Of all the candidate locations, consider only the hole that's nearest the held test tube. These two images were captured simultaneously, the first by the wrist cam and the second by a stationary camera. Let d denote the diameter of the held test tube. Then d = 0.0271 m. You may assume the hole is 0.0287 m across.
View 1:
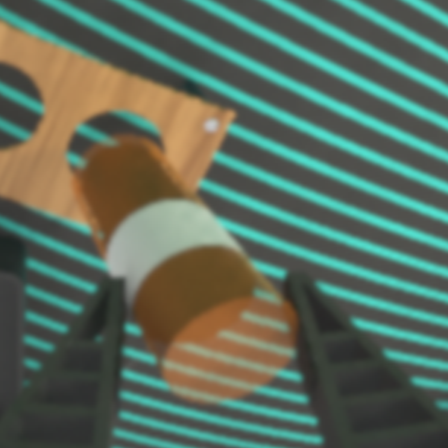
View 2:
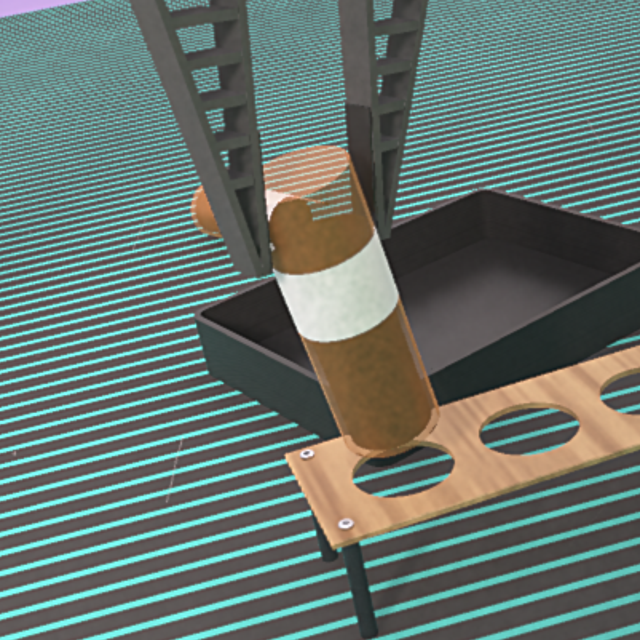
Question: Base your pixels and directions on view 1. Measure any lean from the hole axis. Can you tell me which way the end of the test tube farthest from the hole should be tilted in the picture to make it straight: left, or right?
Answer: Left
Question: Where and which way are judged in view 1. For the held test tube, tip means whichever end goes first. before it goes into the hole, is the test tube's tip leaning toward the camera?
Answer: yes
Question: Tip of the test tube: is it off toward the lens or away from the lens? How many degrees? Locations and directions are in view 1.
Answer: Toward the lens, 2.1°
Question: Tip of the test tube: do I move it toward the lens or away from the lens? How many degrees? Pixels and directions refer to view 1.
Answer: Away from the lens, 2.1°
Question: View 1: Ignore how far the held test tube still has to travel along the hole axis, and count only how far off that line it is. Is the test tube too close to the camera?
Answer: No.
